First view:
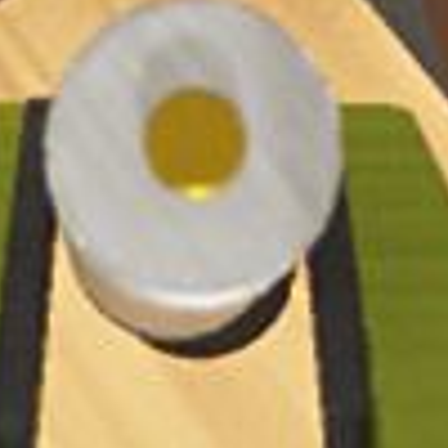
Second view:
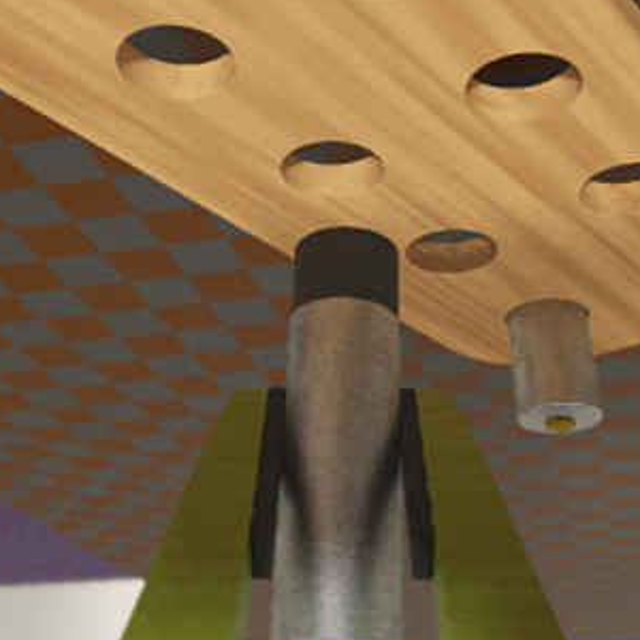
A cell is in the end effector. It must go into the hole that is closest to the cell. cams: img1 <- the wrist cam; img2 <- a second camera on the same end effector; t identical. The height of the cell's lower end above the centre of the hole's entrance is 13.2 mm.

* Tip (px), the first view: (169, 231)
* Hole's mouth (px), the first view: (197, 251)
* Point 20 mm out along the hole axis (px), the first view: (200, 218)
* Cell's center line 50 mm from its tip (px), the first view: (194, 144)
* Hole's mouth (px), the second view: (331, 170)
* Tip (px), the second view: (346, 251)
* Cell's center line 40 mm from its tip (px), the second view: (338, 559)
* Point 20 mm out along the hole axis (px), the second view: (331, 296)
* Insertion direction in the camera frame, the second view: [0.01, -0.81, 0.59]
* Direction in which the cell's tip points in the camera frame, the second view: [0.04, -0.79, 0.61]
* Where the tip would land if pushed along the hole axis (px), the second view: (346, 170)
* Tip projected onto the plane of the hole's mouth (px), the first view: (170, 252)
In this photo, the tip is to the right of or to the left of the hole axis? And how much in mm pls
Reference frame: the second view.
Right, 2.1 mm
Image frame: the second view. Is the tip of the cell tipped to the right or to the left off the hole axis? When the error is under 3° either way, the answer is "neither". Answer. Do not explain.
neither
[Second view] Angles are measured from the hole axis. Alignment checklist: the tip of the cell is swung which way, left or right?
right
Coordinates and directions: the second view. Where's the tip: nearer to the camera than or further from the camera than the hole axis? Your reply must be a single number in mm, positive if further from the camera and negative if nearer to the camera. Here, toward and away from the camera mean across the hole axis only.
0.0
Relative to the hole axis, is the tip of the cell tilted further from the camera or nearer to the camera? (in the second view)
Further
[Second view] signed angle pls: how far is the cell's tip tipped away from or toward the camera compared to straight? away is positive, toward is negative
+2°
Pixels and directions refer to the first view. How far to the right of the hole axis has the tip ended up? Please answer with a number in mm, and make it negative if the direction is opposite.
-2.1
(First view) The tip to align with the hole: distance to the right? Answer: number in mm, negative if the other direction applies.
2.1
